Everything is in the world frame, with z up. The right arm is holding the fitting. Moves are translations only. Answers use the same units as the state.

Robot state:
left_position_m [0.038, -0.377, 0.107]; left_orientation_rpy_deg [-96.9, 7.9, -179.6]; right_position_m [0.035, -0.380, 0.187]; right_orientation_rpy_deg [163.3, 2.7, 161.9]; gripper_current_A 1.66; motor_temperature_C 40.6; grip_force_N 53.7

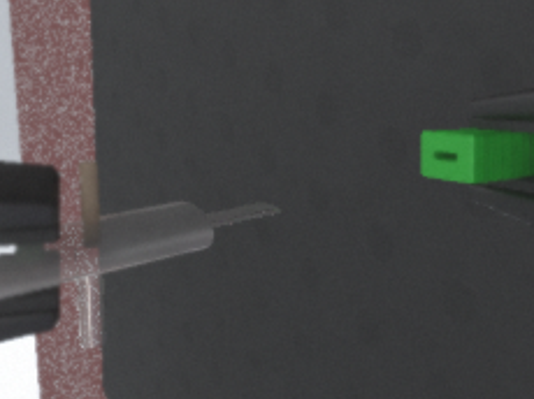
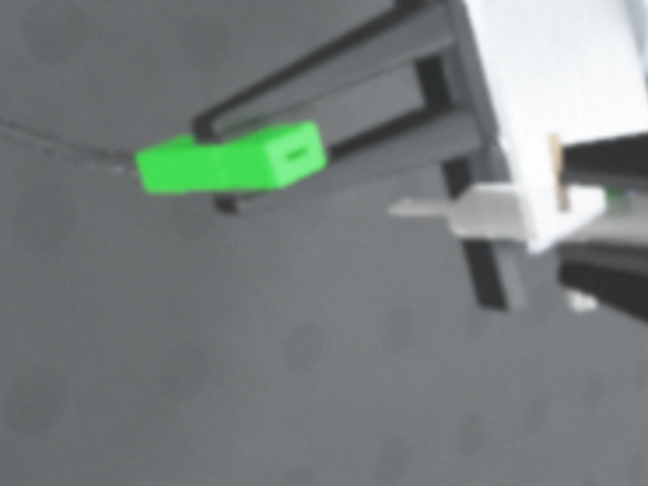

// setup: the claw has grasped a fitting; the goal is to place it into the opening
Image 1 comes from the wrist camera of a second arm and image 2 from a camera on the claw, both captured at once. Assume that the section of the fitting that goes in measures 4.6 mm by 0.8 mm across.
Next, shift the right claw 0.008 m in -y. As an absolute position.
[0.035, -0.388, 0.187]
